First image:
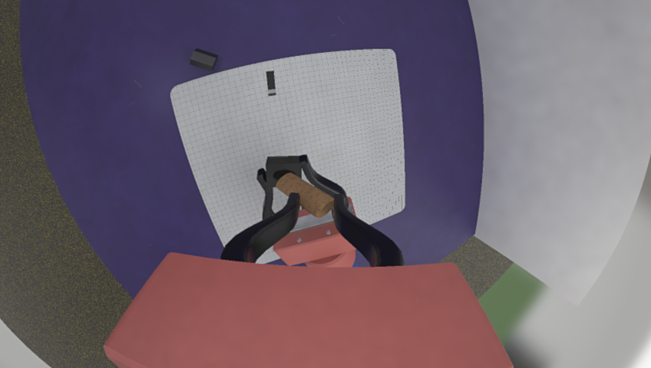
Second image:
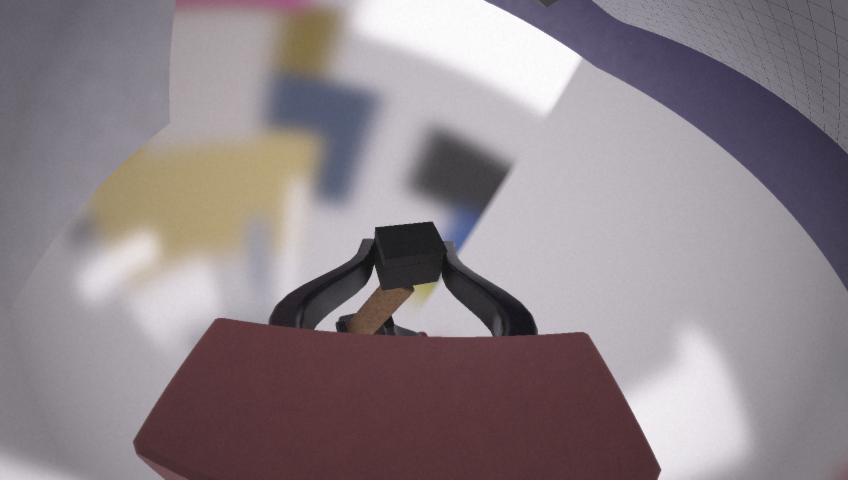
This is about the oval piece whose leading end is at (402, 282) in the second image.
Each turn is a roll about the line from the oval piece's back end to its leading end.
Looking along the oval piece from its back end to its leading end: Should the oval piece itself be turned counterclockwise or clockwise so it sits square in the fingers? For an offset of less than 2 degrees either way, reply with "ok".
Clockwise
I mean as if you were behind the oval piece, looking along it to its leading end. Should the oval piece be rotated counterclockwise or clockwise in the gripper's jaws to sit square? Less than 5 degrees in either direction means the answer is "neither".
Clockwise
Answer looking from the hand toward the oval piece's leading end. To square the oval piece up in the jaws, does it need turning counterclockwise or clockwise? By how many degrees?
27 degrees clockwise
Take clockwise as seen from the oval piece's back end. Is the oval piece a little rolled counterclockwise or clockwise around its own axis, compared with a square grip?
Counterclockwise
